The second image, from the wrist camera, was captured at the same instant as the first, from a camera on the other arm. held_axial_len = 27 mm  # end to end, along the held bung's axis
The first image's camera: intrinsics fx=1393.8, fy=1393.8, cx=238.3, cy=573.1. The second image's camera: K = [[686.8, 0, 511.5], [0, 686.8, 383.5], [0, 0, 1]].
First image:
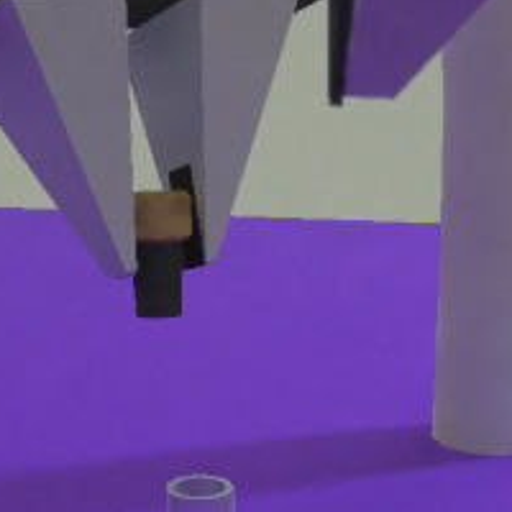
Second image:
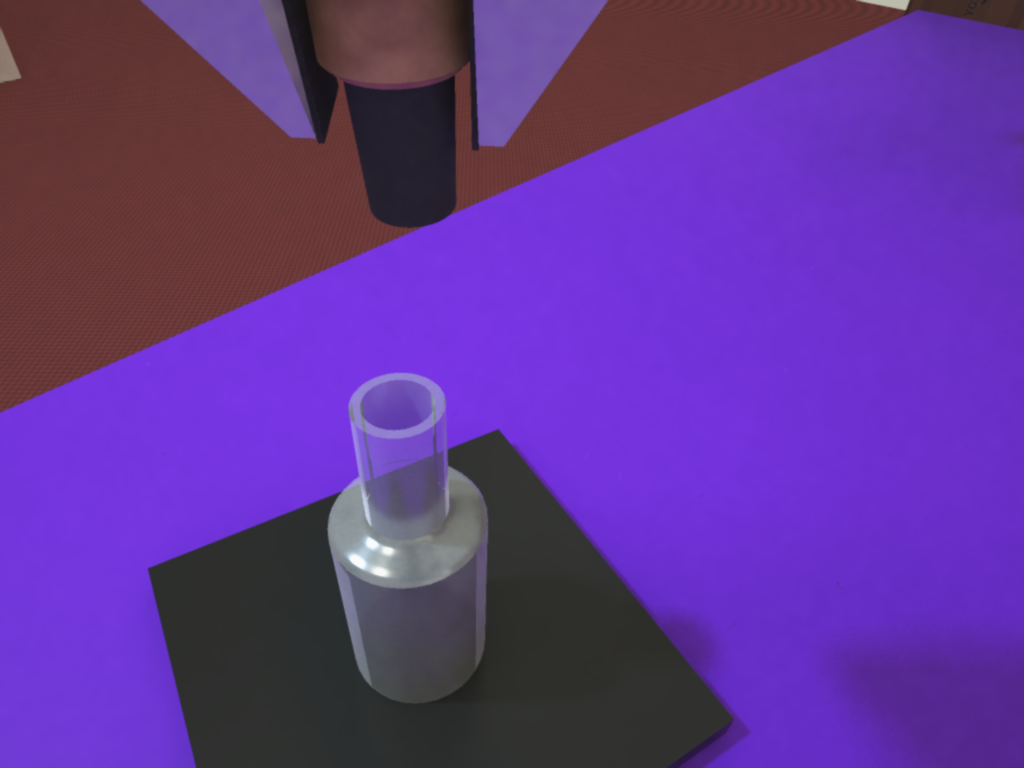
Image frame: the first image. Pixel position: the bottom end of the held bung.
(159, 315)
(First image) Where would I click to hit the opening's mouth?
(199, 487)
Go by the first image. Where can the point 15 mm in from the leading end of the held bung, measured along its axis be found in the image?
(156, 247)
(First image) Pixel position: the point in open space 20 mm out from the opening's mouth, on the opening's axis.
(198, 406)
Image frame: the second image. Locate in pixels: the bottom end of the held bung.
(413, 203)
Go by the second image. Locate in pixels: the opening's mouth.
(397, 404)
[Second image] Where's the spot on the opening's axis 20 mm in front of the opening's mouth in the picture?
(387, 305)
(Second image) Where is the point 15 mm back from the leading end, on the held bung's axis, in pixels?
(399, 78)
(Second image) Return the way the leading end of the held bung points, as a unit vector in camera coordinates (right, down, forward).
[-0.01, 0.68, 0.73]
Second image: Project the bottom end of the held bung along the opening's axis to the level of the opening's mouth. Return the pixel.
(427, 437)
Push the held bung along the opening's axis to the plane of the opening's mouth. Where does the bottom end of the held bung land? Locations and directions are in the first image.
(163, 481)
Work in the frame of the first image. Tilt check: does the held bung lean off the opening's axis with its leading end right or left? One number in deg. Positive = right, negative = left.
1
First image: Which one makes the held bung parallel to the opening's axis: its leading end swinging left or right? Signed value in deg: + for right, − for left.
-1
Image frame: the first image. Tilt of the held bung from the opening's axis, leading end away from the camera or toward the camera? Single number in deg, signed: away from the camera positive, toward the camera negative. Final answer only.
-6
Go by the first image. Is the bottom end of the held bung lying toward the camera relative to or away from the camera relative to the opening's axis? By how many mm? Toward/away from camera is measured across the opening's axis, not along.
away, 4 mm
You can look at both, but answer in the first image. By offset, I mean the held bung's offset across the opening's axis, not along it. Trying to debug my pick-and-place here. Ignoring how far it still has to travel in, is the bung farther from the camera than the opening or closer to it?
Farther
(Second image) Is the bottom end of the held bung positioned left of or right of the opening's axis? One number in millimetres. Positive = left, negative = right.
-4
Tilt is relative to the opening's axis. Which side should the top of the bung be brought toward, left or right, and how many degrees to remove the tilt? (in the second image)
Right, 3°
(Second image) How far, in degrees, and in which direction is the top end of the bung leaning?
3° to the left
